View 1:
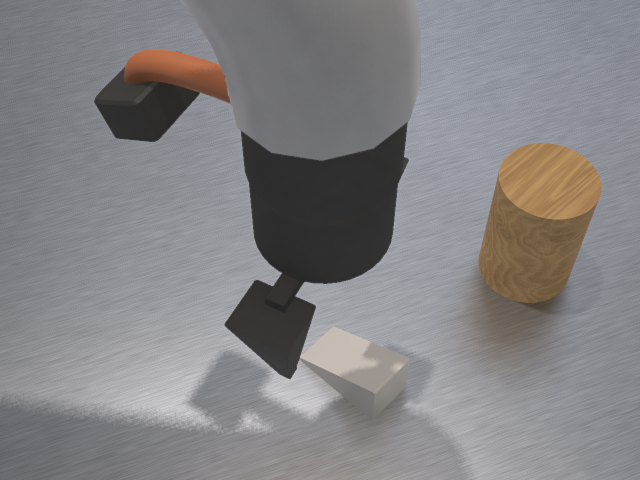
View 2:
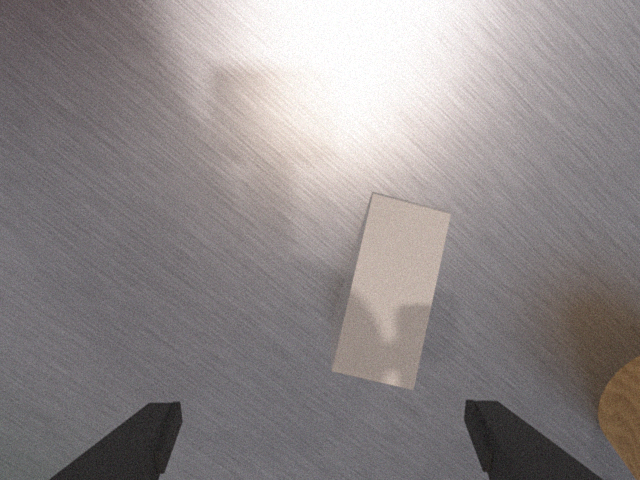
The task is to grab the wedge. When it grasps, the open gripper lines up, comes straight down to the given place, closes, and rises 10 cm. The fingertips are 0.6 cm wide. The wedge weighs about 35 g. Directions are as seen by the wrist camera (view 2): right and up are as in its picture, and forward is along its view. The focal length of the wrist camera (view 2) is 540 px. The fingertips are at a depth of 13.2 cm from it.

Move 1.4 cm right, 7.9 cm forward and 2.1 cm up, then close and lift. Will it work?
Yes.

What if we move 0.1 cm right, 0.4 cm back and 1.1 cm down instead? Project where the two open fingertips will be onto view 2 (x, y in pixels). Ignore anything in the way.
(182, 463) and (474, 462)

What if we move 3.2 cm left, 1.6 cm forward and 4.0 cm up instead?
(81, 247) and (332, 246)
